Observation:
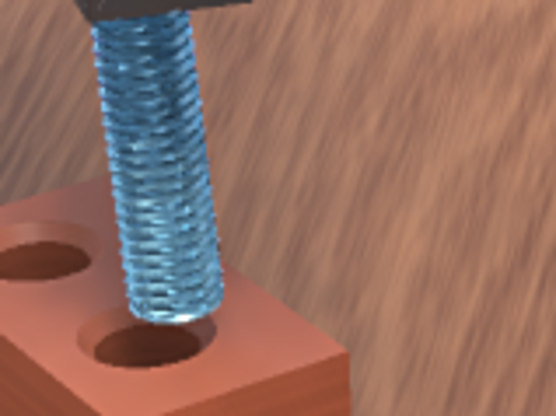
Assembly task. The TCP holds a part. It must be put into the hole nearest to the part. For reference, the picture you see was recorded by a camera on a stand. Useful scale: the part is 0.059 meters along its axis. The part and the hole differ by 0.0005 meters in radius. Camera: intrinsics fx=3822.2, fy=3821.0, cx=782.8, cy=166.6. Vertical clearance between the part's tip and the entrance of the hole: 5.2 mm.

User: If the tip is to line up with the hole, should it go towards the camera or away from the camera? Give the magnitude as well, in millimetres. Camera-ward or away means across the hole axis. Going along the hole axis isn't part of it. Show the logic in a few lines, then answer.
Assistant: Tip at [176, 302], hole at [146, 334]
Gap along the axis ≈ 5.2 mm
Pushed straight in, it lands at [179, 339]
Its miss has a component of 7.2 px towards the camera
Scale that way ≈ 3.86 px/mm
Offset = 7.2 / 3.86 = 1.9 mm
Final answer: Away, 1.9 mm

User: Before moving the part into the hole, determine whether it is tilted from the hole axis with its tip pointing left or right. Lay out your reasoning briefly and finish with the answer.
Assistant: Tip at [176, 302]
30 mm back along its center line: [148, 81]
If it were straight, that would be at [161, 78]
The difference has a component of 13.3 px left
At about 8.57 px/mm, that's 13.3 / 8.57 = 1.6 mm
Its rear end leans asin(1.6 / 30) = 3° that way, so its tip points right
Final answer: Right
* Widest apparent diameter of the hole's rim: 108 px
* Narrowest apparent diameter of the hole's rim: 50 px
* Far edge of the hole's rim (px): [144, 310]
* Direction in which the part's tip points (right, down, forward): [0.04, 0.89, 0.46]
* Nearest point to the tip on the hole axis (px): [143, 297]
